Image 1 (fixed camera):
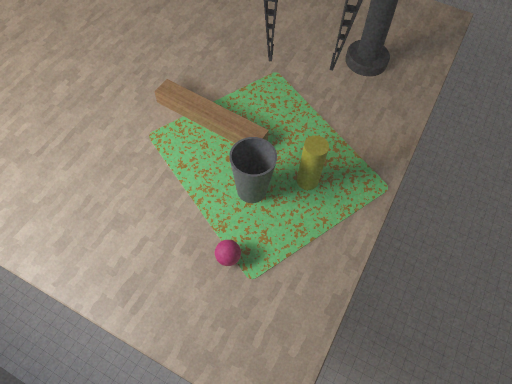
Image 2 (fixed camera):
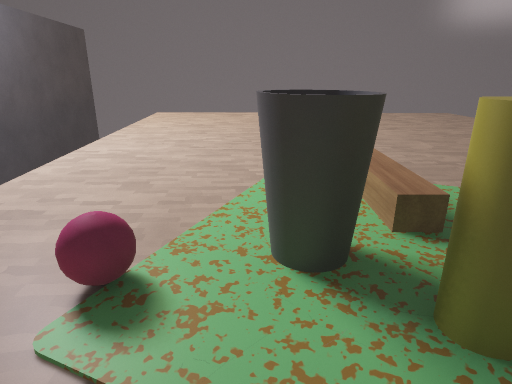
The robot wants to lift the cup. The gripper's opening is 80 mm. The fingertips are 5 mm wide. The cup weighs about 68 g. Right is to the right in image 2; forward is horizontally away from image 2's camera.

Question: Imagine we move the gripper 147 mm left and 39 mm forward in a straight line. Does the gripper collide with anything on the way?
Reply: No
